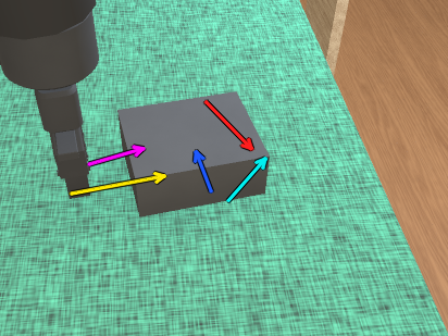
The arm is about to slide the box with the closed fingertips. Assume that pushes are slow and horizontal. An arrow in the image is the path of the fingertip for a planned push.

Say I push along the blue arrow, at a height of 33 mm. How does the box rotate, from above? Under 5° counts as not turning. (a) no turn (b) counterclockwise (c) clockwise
a
